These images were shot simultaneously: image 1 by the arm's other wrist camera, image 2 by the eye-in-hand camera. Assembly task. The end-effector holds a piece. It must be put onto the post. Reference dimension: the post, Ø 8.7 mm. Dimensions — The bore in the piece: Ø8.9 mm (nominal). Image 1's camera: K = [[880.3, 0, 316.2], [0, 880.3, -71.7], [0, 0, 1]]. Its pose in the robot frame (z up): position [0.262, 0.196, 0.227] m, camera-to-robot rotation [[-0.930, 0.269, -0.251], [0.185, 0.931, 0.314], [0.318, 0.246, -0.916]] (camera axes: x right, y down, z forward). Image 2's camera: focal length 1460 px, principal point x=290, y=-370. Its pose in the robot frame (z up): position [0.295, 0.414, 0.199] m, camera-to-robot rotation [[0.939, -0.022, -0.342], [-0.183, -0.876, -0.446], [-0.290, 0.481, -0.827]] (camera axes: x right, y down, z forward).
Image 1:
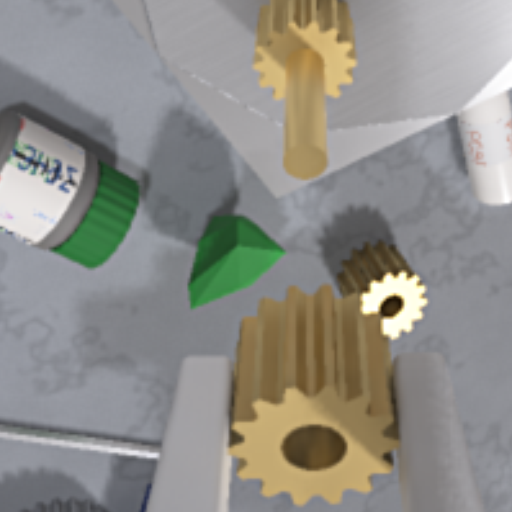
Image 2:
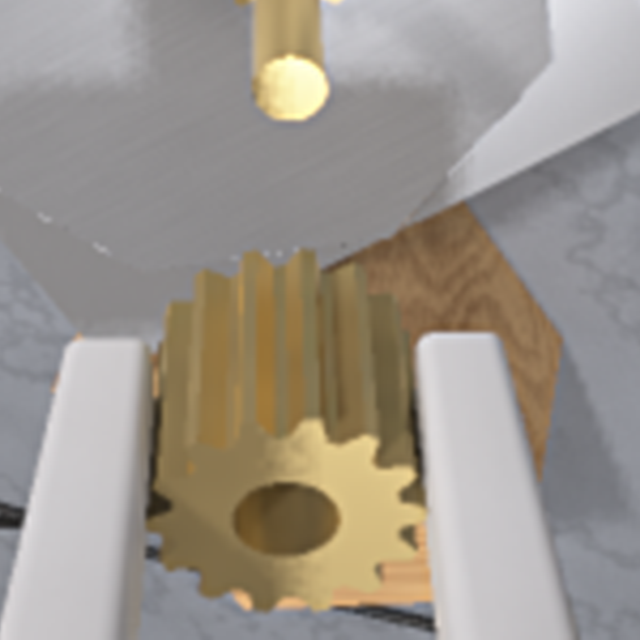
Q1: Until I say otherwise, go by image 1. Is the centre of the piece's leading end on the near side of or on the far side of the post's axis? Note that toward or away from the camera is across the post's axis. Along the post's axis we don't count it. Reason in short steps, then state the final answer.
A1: Image 1: leading end at x=312, y=341, post at x=305, y=162
Image 2: leading end at x=284, y=342, post at x=289, y=89
Let g be the gap along the axis, d the offset away from image 1's camera, and s the offset to the right in image 1
s ≈ 1.1 mm
In image 1 it looks 26.4 mm out along the axis: 0.66 g + 0.75 d = 26.4
In image 2 it looks 22.3 mm out along the axis: 0.59 g - 0.8 d - 0.02 s = 22.3
Solving: g = 39.0 mm, d = 0.9 mm
=> far side
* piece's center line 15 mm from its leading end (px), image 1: x=313, y=431
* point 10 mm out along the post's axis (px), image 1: x=305, y=199
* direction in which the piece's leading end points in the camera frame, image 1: [-0.01, -0.39, 0.92]
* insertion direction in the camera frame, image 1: [-0.01, -0.44, 0.90]
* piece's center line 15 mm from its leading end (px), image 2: x=286, y=492
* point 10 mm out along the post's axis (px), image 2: x=290, y=145
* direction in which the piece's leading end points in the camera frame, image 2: [-0.01, -0.39, 0.92]
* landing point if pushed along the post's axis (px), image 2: x=279, y=82
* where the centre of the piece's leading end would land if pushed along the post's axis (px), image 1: x=310, y=166
